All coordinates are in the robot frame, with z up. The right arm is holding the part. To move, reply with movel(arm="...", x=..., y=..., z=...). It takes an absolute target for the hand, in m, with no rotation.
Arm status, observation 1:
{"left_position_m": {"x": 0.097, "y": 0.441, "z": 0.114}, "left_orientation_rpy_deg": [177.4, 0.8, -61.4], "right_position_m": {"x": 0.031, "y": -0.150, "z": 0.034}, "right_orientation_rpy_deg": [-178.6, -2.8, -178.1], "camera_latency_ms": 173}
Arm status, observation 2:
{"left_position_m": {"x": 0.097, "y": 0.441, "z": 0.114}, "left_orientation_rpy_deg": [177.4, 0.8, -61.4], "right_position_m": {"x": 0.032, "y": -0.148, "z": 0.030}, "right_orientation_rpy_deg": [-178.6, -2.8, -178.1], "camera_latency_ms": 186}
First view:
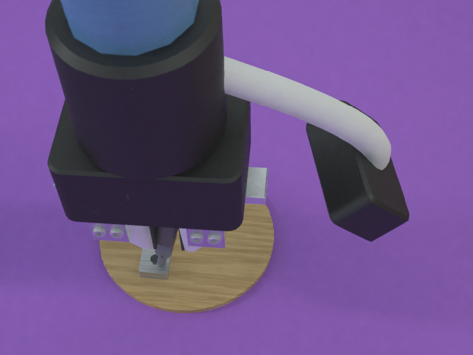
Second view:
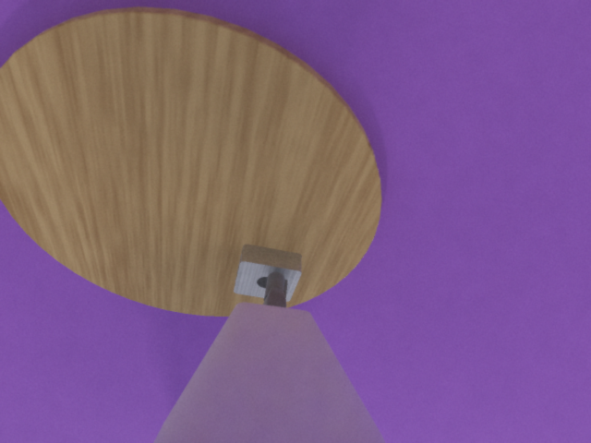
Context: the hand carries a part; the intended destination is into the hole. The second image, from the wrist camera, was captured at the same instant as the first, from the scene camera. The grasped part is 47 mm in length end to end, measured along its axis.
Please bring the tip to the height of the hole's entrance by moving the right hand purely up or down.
movel(arm="right", x=0.032, y=-0.148, z=0.029)
